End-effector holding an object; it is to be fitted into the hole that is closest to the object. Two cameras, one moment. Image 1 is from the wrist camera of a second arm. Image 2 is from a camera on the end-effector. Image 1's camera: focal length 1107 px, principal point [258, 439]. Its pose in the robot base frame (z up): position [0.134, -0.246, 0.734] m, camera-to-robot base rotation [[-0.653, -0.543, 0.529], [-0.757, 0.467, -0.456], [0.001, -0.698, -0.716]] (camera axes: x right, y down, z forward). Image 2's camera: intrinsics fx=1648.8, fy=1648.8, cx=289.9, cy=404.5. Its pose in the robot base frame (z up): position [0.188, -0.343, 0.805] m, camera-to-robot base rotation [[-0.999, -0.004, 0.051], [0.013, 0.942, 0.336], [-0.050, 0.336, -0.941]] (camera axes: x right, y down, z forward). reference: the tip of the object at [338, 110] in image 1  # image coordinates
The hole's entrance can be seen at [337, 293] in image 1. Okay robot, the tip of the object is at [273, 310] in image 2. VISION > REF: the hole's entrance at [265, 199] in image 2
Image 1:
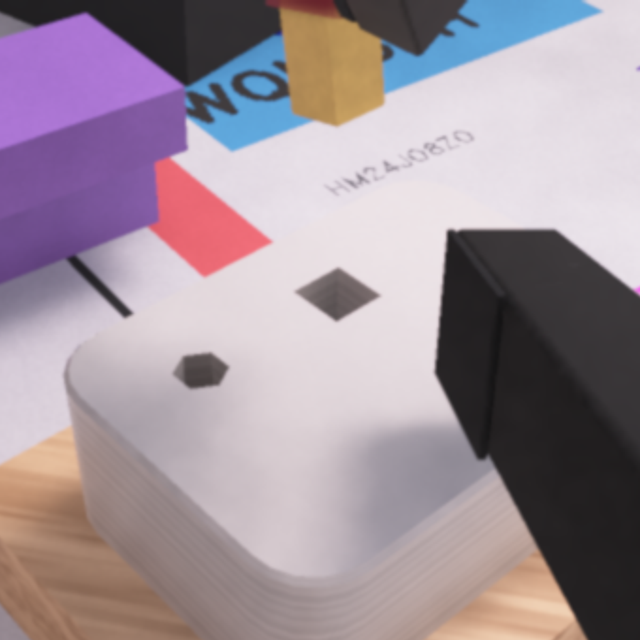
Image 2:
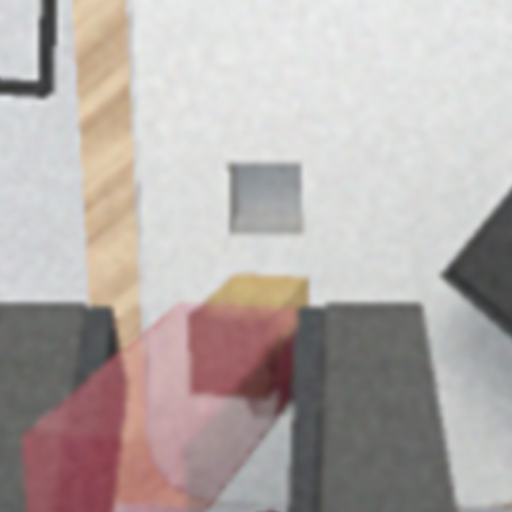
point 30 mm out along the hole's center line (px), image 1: [356, 9]
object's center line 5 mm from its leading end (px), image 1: [333, 52]
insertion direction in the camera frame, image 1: [0.00, 0.70, 0.72]
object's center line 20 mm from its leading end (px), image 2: [192, 395]
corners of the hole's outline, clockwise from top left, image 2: [228, 162], [302, 162], [303, 235], [229, 235]
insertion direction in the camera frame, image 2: [0.05, -0.34, 0.94]
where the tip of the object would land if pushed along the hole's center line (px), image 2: [288, 237]
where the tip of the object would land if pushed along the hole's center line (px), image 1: [326, 316]
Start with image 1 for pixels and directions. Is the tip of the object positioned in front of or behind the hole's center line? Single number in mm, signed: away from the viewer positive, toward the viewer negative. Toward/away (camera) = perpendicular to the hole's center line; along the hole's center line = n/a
-3.8
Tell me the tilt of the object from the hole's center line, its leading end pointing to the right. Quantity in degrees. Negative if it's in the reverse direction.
+8
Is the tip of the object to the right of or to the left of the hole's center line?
left
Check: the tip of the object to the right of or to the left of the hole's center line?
left
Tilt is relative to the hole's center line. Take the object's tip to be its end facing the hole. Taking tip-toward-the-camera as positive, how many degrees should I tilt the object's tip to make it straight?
-8 degrees
